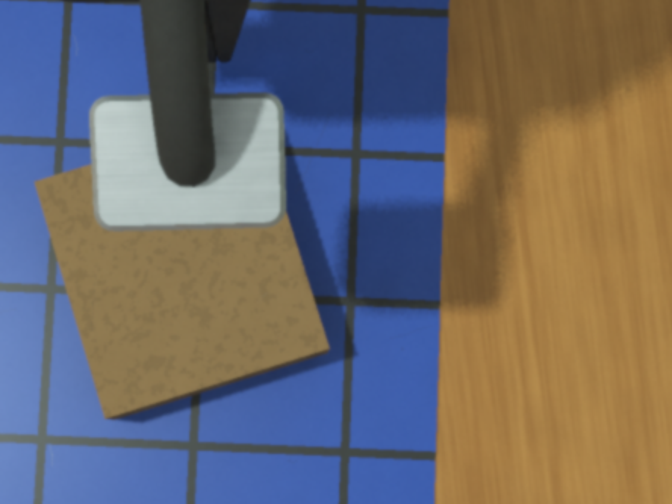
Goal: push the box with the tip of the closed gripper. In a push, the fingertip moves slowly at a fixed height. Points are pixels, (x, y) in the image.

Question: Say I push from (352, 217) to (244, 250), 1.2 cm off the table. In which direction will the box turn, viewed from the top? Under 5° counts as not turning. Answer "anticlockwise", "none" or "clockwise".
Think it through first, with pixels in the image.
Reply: In the image, it goes mostly left.
The center of mass is at (183, 269).
The push's line passes through the center of mass.
Pushing left, through the center of mass, slides it with almost no turn.
Answer: none
